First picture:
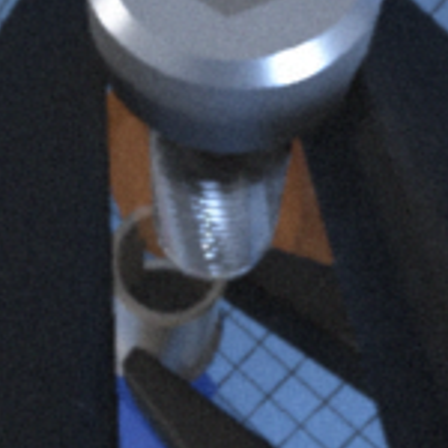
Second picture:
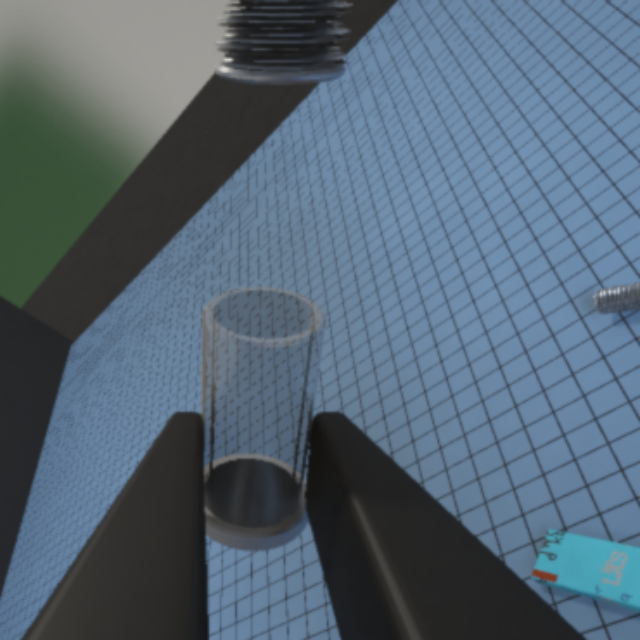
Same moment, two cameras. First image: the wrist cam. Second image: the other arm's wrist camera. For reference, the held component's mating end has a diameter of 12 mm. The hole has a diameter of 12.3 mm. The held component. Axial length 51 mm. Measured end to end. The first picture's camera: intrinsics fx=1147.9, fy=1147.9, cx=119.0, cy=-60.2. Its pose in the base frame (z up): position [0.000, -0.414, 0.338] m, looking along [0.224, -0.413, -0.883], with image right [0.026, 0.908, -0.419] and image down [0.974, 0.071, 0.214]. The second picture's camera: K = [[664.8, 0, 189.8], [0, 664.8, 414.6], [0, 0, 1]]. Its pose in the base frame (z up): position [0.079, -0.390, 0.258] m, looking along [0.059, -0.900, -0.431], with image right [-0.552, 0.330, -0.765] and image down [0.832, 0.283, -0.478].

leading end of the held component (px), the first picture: (214, 221)

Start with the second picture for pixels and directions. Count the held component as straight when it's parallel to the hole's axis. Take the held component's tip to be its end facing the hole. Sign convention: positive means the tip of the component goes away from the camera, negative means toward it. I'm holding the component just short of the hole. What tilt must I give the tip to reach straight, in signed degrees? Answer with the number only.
3

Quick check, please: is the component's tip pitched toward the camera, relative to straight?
Yes
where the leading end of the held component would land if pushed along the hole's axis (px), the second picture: (260, 333)
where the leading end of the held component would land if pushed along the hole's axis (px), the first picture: (198, 292)
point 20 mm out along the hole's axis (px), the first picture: (174, 206)
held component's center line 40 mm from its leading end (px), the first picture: (228, 26)
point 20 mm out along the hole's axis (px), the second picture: (277, 138)
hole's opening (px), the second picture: (264, 312)
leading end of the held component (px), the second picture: (279, 75)
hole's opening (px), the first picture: (167, 261)

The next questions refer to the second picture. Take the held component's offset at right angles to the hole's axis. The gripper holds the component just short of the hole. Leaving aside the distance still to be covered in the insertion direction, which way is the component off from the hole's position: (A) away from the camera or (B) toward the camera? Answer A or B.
B

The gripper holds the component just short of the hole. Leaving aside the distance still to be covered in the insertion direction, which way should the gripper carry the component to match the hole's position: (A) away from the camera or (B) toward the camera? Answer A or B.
A
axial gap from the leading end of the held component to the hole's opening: 26.7 mm
